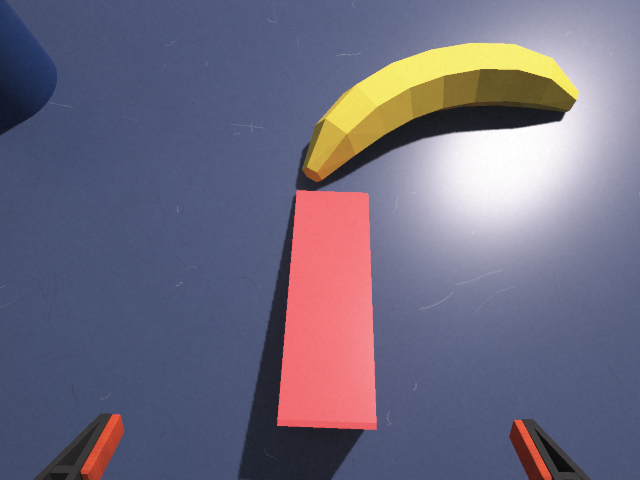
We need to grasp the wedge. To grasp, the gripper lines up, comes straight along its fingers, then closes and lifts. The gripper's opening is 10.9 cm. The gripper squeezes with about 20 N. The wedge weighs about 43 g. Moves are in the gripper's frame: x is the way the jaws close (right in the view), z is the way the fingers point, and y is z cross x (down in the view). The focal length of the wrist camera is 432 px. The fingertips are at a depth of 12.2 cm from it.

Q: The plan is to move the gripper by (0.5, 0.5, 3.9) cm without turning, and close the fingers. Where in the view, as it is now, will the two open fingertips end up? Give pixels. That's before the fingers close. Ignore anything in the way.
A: (183, 346) and (478, 350)

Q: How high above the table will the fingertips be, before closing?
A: 1.8 cm

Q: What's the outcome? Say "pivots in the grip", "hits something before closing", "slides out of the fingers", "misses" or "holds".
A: holds

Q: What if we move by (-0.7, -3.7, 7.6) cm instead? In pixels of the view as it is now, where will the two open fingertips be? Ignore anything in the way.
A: (168, 206) and (437, 210)

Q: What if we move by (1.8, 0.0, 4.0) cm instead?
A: (218, 335) and (517, 339)

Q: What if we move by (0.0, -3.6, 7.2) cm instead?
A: (182, 211) and (457, 214)

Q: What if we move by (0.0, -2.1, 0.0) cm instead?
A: (108, 363) and (526, 368)

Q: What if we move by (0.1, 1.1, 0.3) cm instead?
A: (138, 442) and (504, 447)
